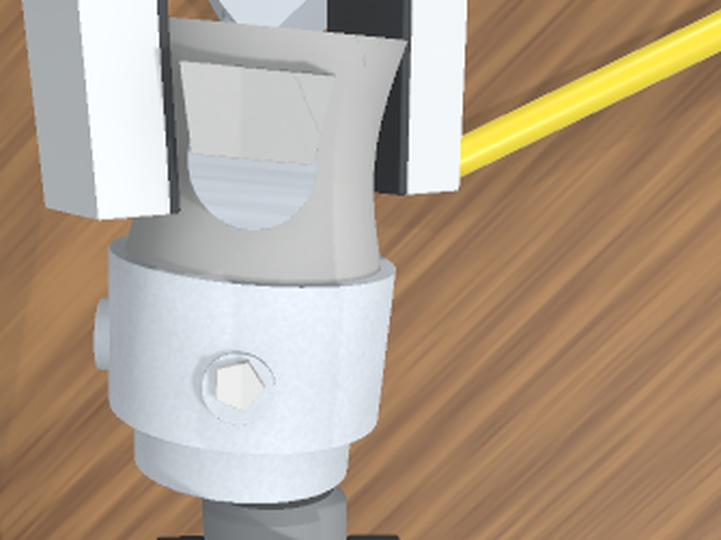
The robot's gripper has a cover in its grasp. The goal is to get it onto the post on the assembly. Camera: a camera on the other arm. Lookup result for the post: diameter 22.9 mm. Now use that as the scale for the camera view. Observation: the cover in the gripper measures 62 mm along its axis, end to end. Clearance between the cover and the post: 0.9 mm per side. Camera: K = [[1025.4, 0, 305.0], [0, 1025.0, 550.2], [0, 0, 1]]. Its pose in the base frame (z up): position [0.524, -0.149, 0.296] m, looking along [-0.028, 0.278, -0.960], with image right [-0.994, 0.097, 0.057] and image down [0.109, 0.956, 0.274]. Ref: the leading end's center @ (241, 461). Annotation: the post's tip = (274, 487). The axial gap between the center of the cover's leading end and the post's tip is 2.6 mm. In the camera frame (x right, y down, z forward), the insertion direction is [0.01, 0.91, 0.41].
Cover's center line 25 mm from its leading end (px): (251, 306)
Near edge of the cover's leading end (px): (240, 504)
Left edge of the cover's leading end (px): (134, 454)
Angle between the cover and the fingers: 6.0 degrees
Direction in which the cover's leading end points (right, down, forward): [-0.09, 0.89, 0.44]
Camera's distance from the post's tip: 16.2 cm
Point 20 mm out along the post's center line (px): (270, 362)
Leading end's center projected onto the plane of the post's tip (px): (242, 476)
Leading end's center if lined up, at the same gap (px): (273, 471)
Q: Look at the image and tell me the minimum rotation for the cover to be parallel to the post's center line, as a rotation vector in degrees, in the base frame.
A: [2, 1, 6]
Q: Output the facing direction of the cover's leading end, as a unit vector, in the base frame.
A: [0.17, 0.97, -0.19]
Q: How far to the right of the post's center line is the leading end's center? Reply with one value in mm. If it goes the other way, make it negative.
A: -5.0
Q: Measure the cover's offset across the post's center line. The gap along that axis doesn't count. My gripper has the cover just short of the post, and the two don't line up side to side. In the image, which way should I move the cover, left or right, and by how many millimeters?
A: Right, 5.0 mm
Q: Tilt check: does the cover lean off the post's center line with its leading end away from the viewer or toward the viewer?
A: Away
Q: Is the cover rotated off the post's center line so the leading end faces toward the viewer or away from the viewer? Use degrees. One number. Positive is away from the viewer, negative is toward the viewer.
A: 2.3
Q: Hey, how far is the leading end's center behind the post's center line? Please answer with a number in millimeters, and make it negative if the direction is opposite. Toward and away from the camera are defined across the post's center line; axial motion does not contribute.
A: 5.5
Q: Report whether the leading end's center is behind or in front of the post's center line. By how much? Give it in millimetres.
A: 5.5 mm behind
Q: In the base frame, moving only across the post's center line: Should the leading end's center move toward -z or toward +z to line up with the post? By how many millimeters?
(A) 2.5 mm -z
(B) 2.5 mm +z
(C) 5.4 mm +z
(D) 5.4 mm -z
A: C
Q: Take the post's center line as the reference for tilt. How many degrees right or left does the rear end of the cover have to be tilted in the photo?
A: 5.6° left.
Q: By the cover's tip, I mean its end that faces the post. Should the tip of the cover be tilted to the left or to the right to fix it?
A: The tip should be tilted to the right.
